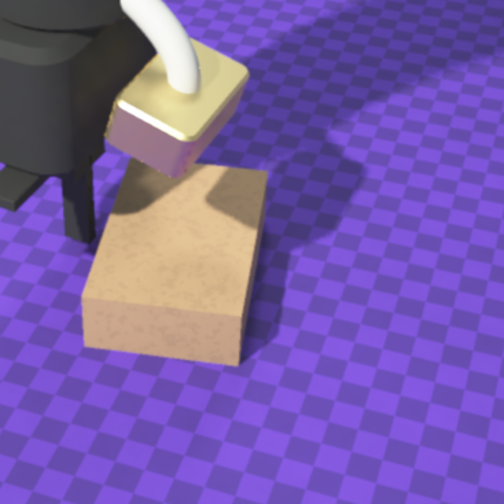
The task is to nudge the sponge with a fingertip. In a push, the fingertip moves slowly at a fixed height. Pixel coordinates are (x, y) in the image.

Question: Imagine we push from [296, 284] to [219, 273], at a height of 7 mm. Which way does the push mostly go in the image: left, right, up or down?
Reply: left

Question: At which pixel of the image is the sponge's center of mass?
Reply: [180, 254]

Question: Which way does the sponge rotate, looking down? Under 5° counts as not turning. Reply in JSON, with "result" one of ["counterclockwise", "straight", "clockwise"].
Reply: {"result": "straight"}
